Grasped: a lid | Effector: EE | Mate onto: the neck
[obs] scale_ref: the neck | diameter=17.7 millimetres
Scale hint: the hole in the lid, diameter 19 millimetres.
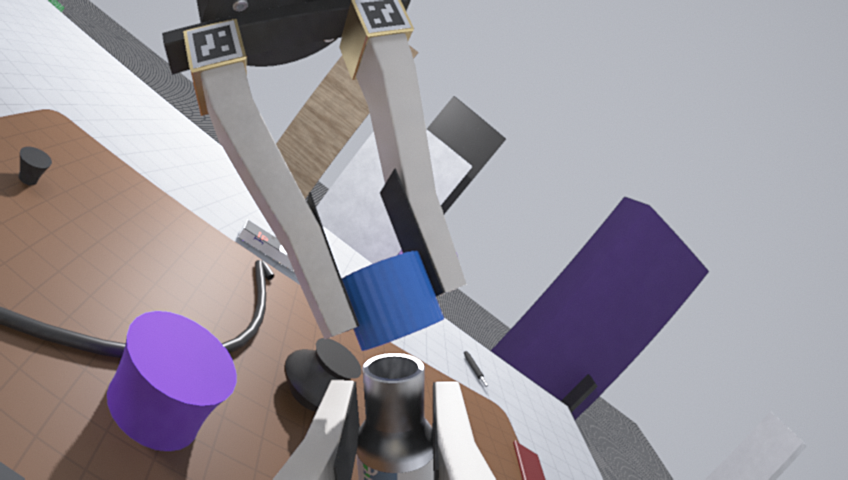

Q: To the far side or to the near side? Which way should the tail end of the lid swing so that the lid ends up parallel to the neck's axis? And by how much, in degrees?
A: Near side, 21 degrees
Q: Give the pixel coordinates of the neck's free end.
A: (393, 366)
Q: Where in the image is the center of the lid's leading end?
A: (403, 335)
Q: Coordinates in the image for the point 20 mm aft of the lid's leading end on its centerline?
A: (377, 269)
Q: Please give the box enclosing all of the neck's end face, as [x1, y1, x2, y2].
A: [362, 353, 424, 381]
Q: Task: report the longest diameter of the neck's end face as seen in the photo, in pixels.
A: 62 px
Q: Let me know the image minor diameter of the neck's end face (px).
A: 28 px
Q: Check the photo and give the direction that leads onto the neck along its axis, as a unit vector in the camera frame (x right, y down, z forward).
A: [0.00, 0.98, 0.21]
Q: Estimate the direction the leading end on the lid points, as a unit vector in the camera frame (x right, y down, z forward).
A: [0.37, 0.92, -0.13]
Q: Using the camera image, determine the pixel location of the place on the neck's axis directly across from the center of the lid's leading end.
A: (392, 336)
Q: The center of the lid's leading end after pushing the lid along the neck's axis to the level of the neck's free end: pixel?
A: (403, 364)
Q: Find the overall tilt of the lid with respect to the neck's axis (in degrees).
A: 29 degrees
